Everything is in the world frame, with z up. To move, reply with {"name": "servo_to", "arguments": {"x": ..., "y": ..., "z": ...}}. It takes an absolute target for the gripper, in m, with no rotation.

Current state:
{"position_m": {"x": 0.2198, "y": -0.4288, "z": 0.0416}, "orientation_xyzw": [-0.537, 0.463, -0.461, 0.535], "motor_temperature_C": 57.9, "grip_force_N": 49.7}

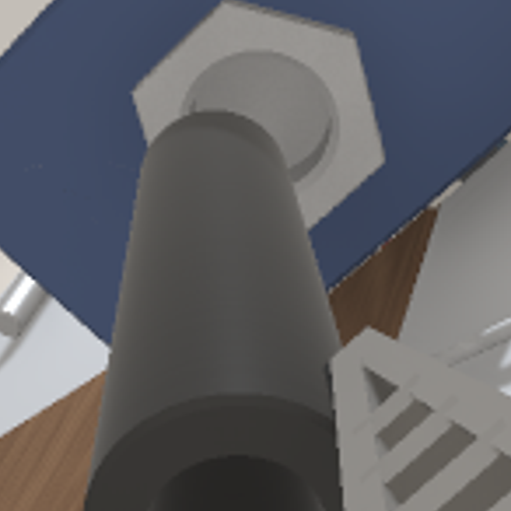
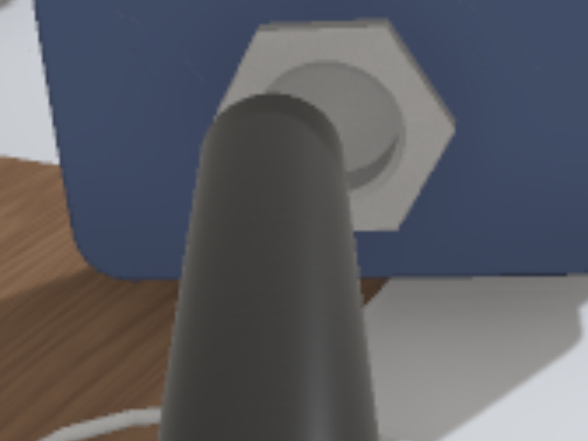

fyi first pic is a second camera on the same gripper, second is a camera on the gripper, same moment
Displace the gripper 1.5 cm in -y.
{"name": "servo_to", "arguments": {"x": 0.2198, "y": -0.4438, "z": 0.0416}}
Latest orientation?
[-0.537, 0.463, -0.461, 0.535]
